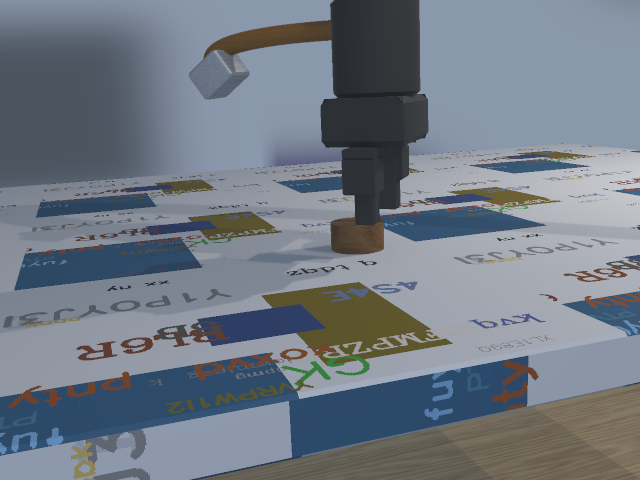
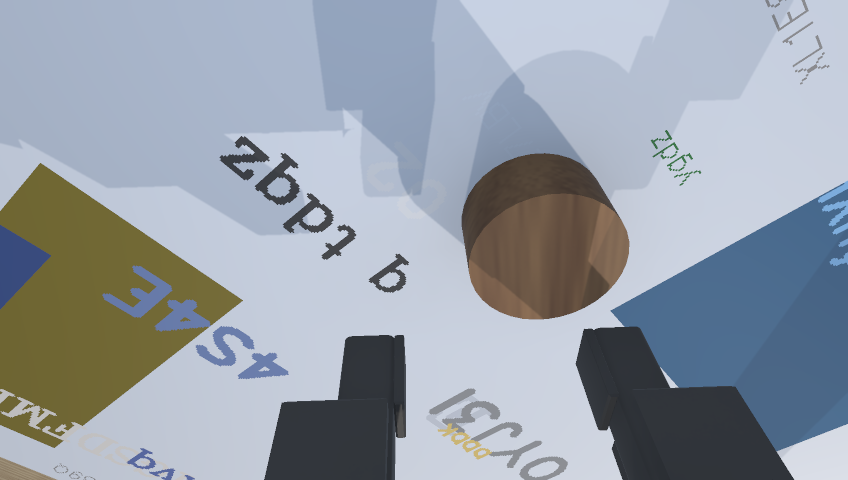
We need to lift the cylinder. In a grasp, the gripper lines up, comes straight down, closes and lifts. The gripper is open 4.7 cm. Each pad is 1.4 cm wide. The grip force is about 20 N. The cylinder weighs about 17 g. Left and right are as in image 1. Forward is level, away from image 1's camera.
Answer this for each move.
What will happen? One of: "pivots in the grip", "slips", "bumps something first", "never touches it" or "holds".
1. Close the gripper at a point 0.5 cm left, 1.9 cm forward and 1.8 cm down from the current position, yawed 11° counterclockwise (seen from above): holds
